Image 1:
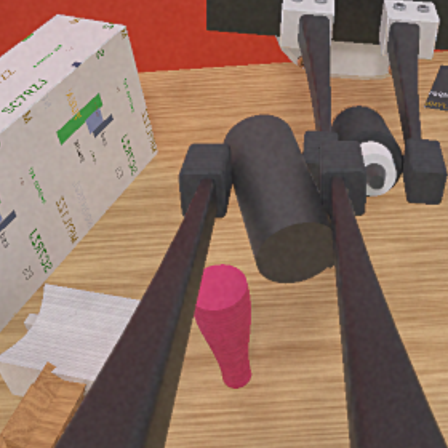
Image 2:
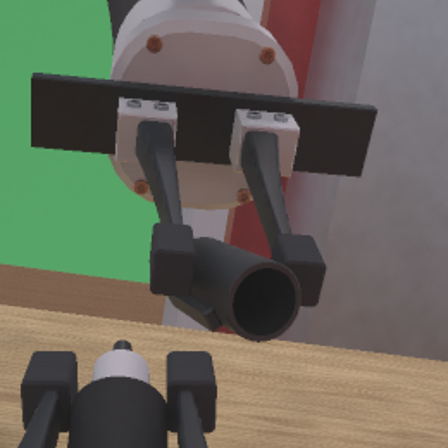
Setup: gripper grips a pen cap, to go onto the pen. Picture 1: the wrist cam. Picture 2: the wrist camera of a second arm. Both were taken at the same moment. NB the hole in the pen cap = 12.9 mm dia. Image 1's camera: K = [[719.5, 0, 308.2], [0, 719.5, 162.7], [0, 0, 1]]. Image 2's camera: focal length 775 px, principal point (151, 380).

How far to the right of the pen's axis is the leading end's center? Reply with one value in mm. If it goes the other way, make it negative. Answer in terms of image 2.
27.2
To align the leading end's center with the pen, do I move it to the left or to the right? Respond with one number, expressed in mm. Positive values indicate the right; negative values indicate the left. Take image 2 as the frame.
-27.2
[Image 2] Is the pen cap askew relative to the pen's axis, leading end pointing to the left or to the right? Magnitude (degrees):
19.0 deg right
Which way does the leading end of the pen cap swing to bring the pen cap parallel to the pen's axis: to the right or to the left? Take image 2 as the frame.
Left
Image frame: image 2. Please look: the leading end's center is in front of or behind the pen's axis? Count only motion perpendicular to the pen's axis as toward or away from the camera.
In front
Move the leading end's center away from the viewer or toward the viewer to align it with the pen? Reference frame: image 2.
Away
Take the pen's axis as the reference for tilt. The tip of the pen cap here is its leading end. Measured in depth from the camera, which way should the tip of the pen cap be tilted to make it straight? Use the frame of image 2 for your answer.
Away from the camera
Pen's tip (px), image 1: (376, 182)
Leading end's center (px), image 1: (258, 143)
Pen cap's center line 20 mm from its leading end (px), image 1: (280, 205)
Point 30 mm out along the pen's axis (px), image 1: (393, 227)
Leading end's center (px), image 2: (264, 302)
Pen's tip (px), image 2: (122, 346)
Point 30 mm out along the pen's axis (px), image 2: (126, 256)
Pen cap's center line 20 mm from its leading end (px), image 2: (224, 282)
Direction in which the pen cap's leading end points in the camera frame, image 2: [0.29, 0.30, -0.91]
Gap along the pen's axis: 3.8 mm
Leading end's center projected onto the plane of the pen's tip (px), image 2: (266, 315)
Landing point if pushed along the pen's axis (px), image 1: (259, 139)
